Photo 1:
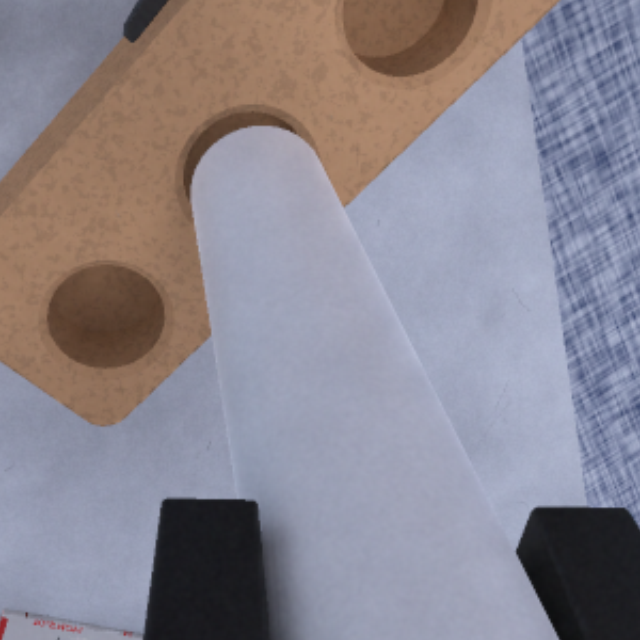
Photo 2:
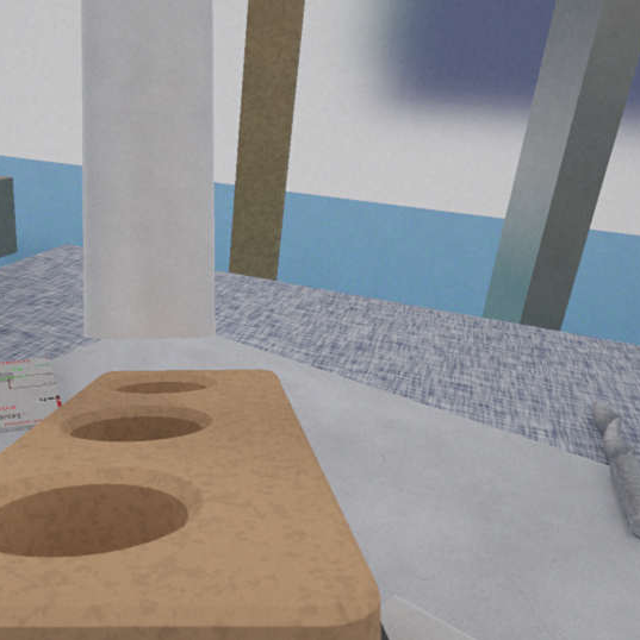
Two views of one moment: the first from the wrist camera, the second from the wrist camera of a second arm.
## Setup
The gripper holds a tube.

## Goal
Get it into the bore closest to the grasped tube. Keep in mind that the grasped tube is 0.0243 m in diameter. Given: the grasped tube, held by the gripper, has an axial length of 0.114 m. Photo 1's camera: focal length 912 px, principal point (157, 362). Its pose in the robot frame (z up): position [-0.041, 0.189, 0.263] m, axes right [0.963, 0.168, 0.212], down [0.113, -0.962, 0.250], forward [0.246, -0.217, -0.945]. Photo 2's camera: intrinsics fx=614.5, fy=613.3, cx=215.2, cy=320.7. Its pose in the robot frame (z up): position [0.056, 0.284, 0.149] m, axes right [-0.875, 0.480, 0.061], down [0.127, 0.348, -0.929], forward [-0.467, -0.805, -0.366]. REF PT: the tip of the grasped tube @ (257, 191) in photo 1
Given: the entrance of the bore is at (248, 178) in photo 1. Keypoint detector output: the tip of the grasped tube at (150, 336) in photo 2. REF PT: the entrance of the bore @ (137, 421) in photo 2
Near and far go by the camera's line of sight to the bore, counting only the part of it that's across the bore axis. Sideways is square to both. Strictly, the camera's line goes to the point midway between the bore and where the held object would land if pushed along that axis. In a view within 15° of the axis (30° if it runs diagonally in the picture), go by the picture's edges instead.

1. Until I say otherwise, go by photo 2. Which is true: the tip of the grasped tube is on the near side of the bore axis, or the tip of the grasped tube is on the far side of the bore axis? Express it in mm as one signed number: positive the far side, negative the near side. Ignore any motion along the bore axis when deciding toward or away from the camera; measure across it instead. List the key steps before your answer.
Photo 2: tip at (150, 336), bore at (137, 421)
Photo 1: tip at (257, 191), bore at (248, 178)
Let g be the gap along the axis, d the offset away from photo 2's camera, and s the offset to the right in photo 2
s ≈ 2.8 mm
In photo 2 it looks 15.7 mm out along the axis: 0.97 g + 0.23 d = 15.7
In photo 1 it looks 0.5 mm across the axis (right is positive): -0.88 d - 0.48 s = 0.5
Solving: g = 16.7 mm, d = -2.1 mm
Answer: -2.1

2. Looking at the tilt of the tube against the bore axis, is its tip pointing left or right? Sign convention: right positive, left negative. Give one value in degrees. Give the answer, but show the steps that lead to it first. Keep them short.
Tip at (150, 336)
50 mm back along its center line: (148, 68)
If it were straight, that would be at (144, 62)
The difference has a component of 4.0 px right
At about 5.47 px/mm, that's 4.0 / 5.47 = 0.7 mm
Its tail end leans asin(0.7 / 50) = 1° that way, so its tip points left
Answer: -1

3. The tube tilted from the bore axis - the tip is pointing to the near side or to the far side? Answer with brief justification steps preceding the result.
If it were straight, the tube would be seen about 84° from end-on
It's seen about 88° from end-on
Its tail end leans 88 - 84 = 4° to the far side, so its tip points to the near side
Answer: Near side
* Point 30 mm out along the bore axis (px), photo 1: (276, 237)
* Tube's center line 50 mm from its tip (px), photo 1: (303, 335)
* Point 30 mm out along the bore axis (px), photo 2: (133, 265)
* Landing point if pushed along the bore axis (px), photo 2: (152, 423)
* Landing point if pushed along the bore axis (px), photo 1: (243, 161)

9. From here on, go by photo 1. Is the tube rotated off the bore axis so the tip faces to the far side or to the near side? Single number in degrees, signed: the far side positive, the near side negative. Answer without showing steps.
-1
